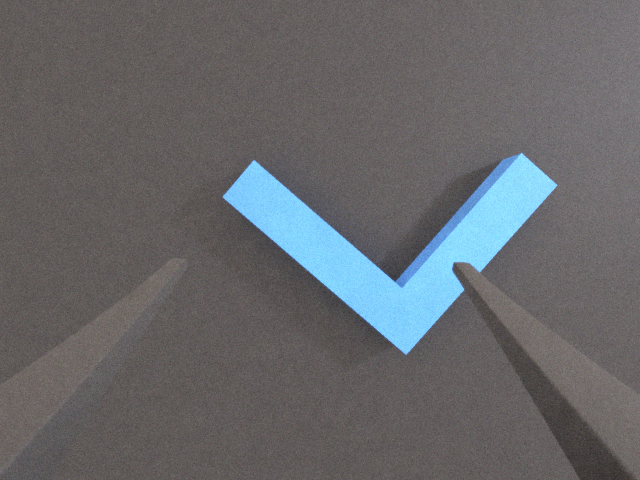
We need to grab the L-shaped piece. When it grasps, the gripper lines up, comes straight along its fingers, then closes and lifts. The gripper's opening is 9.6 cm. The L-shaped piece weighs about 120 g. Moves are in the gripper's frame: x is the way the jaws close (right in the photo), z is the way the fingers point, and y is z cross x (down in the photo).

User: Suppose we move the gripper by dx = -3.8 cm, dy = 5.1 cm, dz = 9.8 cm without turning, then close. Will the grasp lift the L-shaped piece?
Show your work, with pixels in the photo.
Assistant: Open fingertips: (200, 251) and (334, 252)
Their height above the table: -1.8 cm
Way in: a finger hits the L-shaped piece at (336, 287).
Answer: No
